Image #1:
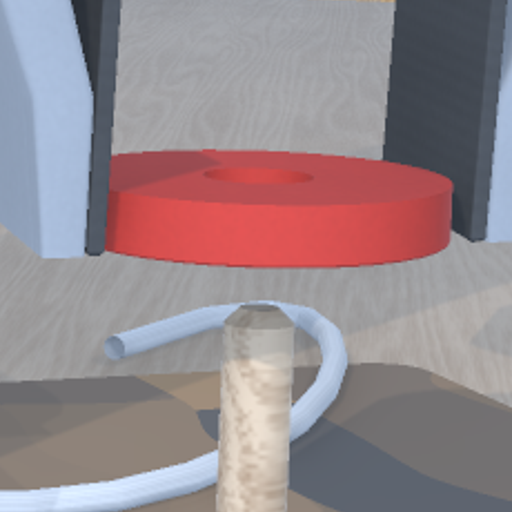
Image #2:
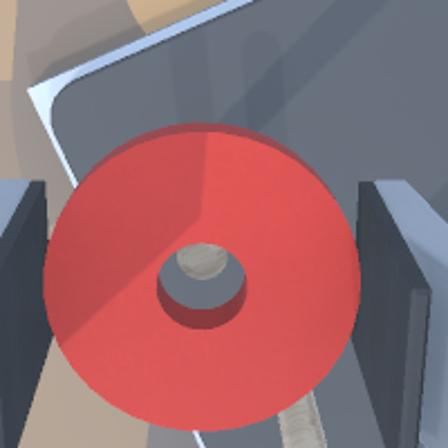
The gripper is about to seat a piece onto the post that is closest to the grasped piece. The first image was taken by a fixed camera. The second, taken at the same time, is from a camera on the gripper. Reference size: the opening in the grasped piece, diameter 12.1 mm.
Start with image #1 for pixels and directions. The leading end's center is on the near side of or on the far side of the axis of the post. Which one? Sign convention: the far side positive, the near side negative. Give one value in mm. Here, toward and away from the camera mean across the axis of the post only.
1.4
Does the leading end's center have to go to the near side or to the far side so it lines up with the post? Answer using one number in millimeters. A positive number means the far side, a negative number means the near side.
-1.4
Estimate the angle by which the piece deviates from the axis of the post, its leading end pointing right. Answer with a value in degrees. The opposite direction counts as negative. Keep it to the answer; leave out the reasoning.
0
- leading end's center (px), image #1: (256, 235)
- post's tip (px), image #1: (259, 307)
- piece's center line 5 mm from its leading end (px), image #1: (258, 189)
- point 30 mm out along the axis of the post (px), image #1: (271, 29)
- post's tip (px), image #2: (202, 259)
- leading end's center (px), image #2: (202, 268)
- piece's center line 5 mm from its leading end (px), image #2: (201, 282)
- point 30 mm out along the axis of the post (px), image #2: (203, 354)
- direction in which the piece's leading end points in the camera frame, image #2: [0.00, -0.19, 0.98]
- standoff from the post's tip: 7.6 mm
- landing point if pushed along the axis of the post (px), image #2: (201, 249)
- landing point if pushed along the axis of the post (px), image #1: (253, 304)
